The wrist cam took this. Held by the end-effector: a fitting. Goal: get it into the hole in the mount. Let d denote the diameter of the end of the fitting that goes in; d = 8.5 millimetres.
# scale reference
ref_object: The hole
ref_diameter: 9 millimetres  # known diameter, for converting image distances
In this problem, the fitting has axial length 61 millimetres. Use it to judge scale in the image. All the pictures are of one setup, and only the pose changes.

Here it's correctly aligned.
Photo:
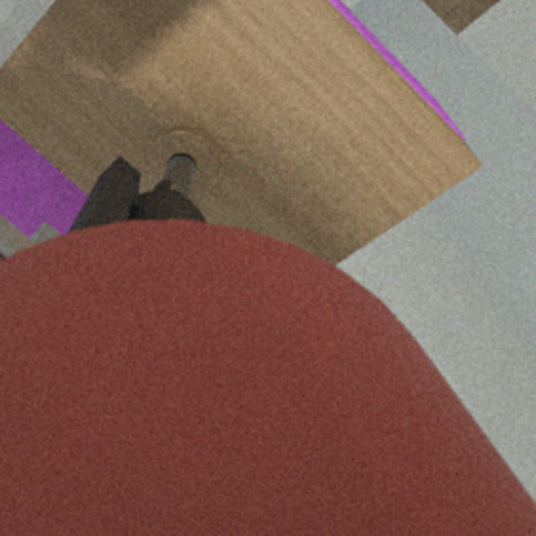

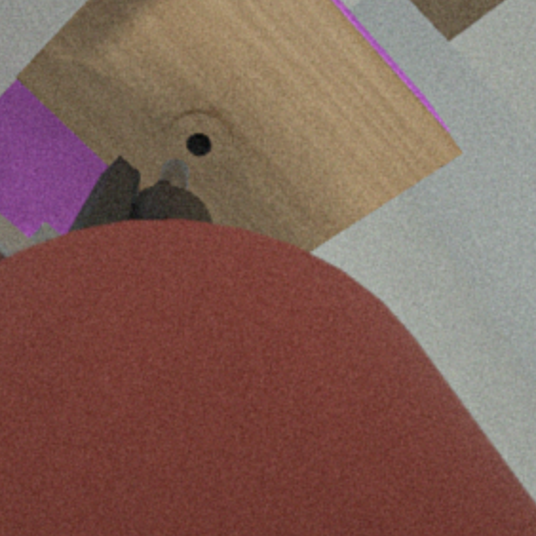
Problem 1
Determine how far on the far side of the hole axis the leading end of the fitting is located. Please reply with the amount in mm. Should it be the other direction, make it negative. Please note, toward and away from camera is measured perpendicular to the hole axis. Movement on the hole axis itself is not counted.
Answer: -1

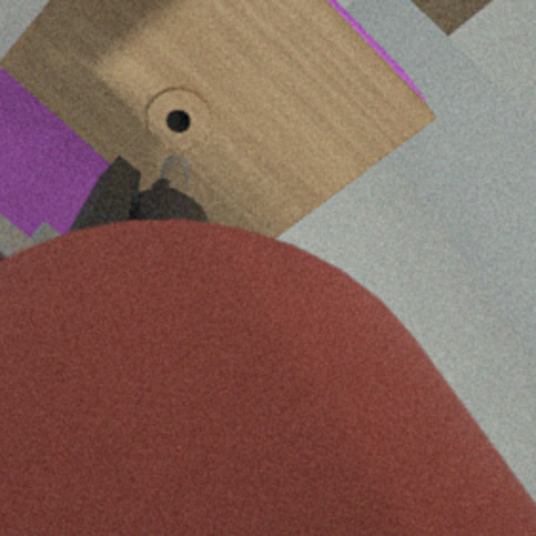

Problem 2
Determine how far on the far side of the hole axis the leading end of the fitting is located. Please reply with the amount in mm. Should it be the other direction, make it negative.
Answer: 1

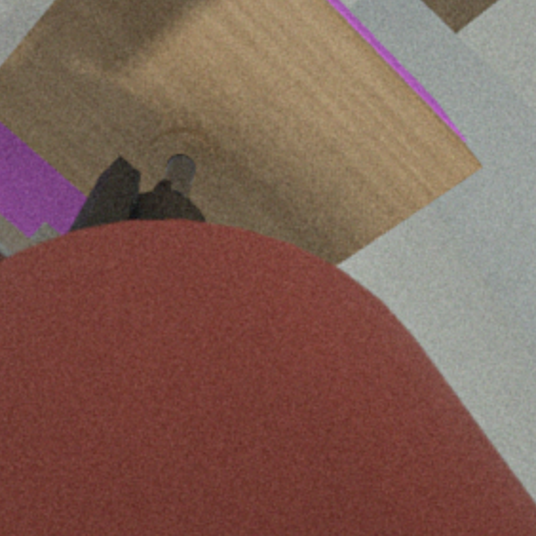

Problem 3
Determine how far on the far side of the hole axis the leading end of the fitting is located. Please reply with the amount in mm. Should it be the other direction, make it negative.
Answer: 0

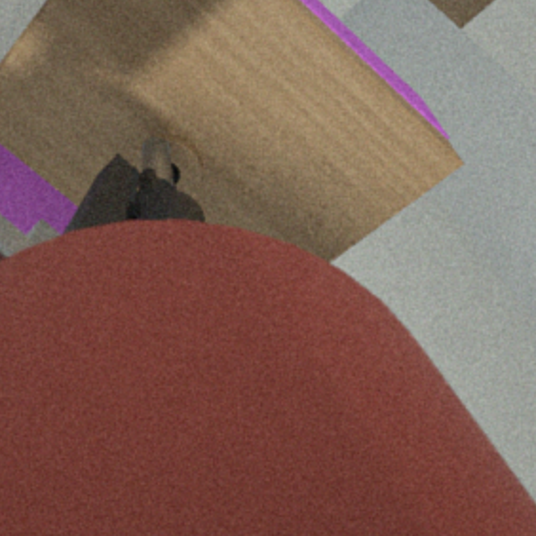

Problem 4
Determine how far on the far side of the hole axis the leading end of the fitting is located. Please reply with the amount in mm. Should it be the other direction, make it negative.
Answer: -8

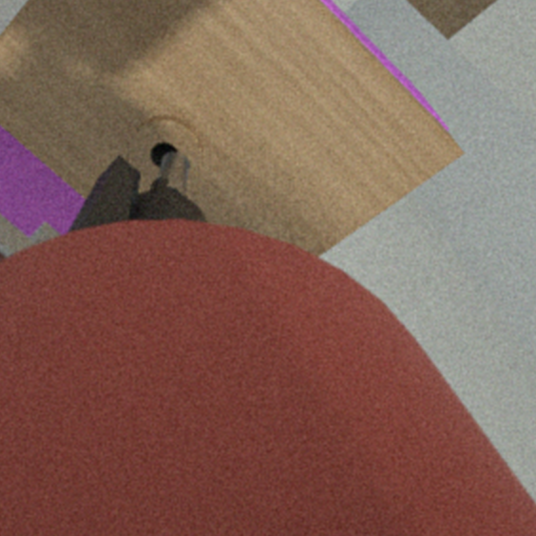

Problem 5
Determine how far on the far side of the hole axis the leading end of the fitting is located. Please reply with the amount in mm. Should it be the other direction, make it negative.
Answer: 1

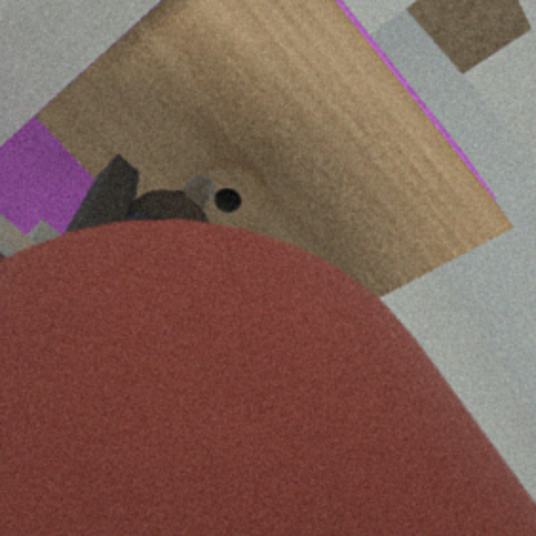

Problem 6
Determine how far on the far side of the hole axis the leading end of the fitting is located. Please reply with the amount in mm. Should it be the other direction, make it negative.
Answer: -6

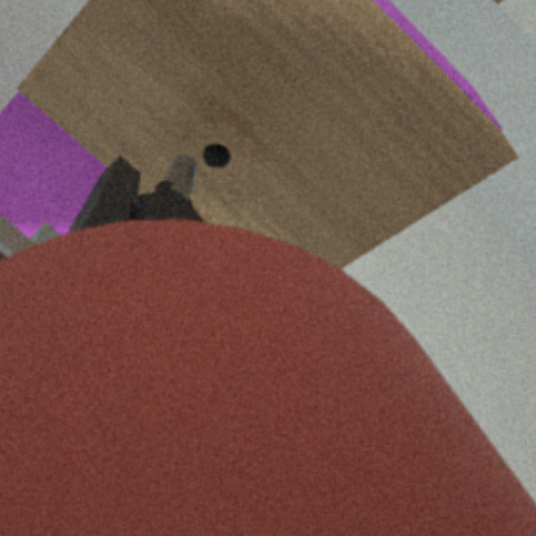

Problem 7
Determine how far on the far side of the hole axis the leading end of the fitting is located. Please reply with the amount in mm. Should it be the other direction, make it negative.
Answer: 2
